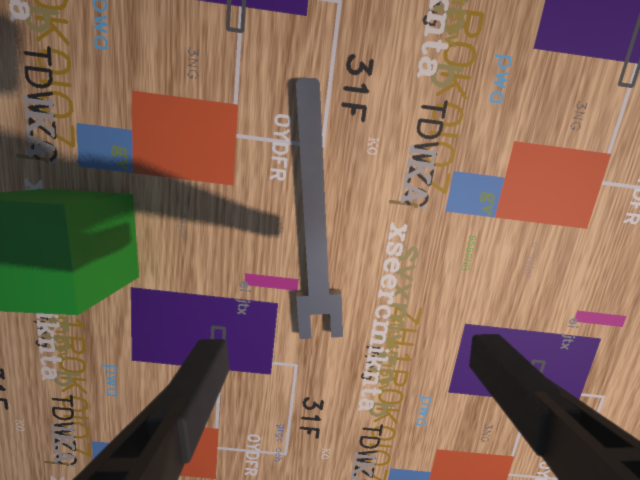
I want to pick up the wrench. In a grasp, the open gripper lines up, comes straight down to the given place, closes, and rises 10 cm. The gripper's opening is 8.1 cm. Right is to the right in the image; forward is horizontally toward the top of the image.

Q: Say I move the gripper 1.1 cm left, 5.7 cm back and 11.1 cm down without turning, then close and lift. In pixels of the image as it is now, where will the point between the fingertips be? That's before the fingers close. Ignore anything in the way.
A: [317, 335]

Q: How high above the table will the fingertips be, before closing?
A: 0.4 cm

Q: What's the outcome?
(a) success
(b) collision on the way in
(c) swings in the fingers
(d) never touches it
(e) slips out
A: a

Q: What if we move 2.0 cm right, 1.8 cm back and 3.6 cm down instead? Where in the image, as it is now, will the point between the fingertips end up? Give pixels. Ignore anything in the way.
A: [384, 343]

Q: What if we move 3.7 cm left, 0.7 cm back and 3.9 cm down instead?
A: [260, 317]

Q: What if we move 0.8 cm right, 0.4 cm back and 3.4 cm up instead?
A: [398, 450]

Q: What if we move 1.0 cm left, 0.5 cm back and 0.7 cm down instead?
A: [318, 353]

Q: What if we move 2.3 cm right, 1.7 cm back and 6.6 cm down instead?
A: [379, 311]

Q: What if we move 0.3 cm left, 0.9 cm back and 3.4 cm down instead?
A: [334, 326]
